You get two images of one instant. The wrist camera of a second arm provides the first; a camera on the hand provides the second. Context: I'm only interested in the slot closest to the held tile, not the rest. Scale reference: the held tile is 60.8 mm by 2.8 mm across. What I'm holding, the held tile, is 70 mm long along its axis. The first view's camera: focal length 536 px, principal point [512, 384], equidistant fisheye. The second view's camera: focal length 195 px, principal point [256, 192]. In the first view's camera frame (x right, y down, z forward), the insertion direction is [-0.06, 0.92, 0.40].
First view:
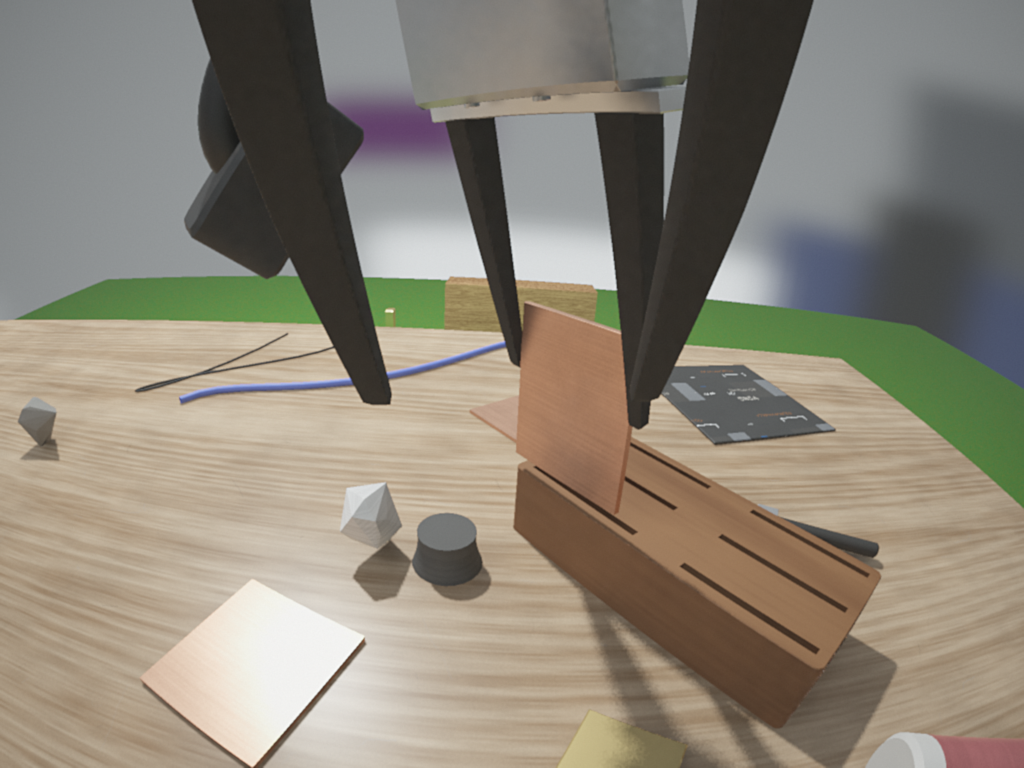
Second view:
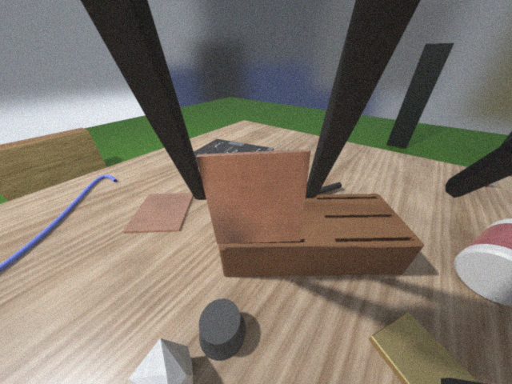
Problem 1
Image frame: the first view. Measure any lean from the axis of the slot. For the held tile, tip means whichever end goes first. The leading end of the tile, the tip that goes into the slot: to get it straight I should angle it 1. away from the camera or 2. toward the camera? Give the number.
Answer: 1
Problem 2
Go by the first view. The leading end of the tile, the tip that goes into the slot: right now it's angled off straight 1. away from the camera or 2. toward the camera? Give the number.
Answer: 2
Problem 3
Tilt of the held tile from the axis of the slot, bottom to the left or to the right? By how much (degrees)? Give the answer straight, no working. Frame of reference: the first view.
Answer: 1 deg right
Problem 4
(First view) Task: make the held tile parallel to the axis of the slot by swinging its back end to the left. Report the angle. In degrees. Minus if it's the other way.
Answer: -1
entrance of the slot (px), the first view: [581, 497]
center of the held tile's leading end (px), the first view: [563, 480]
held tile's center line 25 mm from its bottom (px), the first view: [568, 427]
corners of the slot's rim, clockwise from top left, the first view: [532, 466], [538, 464], [638, 532], [632, 535]
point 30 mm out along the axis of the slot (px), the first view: [590, 436]
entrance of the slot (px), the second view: [266, 241]
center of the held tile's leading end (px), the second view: [258, 241]
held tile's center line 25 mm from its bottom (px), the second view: [256, 215]
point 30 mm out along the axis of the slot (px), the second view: [266, 212]
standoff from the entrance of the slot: 7.7 mm
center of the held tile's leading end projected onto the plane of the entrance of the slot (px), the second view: [258, 248]
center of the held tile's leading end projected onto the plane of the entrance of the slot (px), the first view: [561, 495]
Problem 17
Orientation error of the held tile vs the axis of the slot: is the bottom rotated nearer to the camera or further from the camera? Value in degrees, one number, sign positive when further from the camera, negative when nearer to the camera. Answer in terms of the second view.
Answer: -1
